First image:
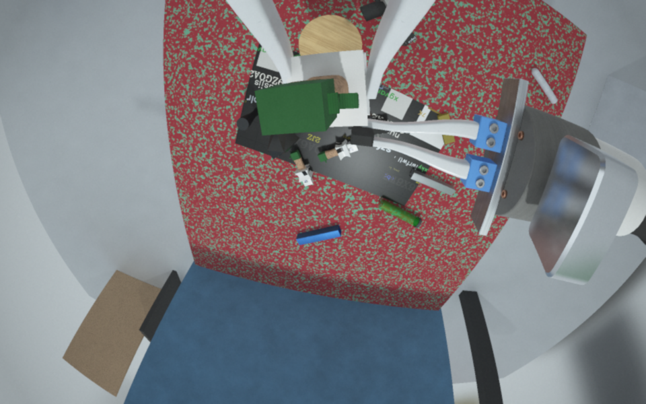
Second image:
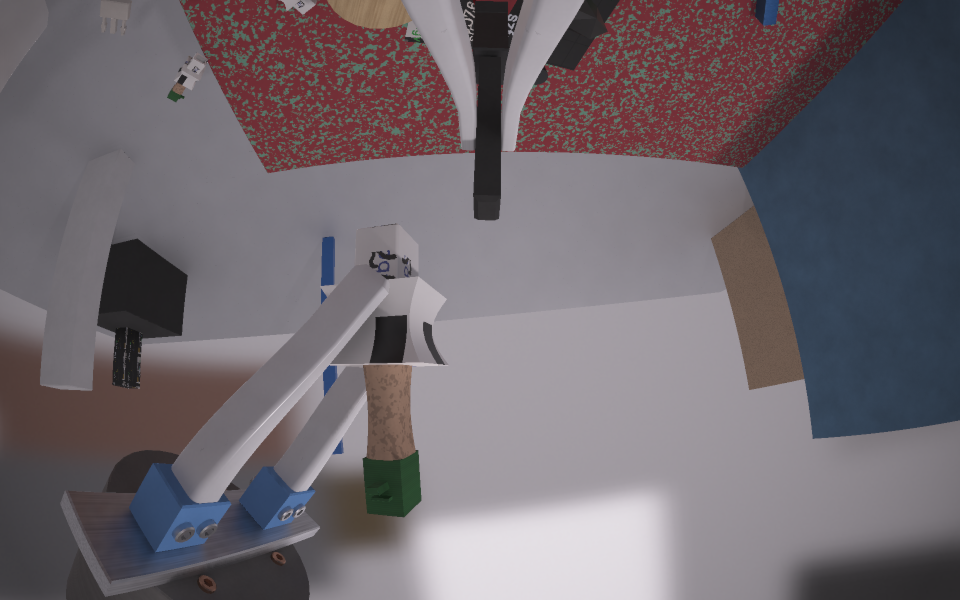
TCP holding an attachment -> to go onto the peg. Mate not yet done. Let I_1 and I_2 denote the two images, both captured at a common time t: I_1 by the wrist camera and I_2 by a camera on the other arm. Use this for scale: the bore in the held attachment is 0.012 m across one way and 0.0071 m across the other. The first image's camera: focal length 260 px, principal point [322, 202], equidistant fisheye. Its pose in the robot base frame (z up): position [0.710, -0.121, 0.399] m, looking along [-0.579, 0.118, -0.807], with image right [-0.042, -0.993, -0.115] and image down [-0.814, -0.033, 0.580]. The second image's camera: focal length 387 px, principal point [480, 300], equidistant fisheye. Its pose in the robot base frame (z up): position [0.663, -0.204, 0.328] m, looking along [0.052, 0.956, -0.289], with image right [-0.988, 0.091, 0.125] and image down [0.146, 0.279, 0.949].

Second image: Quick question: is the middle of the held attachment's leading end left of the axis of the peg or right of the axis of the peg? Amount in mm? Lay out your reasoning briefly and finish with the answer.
Leading end at [388, 237], peg at [486, 211]
Gap along the axis ≈ 1.2 mm
Pushed straight on, it lands at [389, 233]
Its miss has a component of 95.2 px left
Scale that way ≈ 3.97 px/mm
Offset = 95.2 / 3.97 = 24.0 mm
=> 24.0 mm left
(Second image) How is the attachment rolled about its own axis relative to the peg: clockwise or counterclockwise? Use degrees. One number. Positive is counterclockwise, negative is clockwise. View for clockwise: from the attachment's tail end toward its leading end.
9
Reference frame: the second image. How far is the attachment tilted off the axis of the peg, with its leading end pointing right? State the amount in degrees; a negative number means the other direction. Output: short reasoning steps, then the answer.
Leading end at [388, 237]
50 mm back along its center line: [390, 428]
If it were straight, that would be at [372, 429]
The difference has a component of 16.8 px right
At about 4.02 px/mm, that's 16.8 / 4.02 = 4.2 mm
Its tail end leans asin(4.2 / 50) = 5° that way, so its leading end points left
=> -5
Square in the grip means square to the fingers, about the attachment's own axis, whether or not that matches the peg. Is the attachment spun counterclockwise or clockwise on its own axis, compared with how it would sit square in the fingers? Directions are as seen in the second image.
Counterclockwise
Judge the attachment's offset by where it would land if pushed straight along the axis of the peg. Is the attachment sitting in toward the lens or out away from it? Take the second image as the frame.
out
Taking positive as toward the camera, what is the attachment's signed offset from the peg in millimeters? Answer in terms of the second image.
-16.1 mm
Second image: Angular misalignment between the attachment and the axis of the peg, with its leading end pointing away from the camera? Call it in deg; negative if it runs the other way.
-4
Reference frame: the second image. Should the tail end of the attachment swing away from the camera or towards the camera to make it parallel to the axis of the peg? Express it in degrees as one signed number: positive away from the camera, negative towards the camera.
-4
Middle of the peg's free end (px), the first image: [362, 140]
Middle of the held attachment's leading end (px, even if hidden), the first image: [340, 83]
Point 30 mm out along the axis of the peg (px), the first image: [364, 158]
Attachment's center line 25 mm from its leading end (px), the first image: [330, 88]
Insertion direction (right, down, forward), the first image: [0.12, -0.45, 0.89]
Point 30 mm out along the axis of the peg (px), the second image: [483, 338]
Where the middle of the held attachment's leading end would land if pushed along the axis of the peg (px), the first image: [340, 83]
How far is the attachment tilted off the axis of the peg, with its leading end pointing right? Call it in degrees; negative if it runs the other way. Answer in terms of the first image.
5
